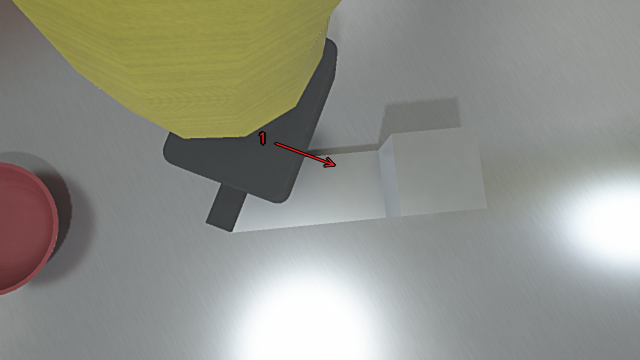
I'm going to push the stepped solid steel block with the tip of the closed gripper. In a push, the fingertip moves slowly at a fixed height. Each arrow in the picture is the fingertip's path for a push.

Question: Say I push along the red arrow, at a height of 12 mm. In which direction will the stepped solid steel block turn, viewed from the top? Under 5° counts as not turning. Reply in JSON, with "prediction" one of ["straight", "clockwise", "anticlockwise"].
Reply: {"prediction": "anticlockwise"}
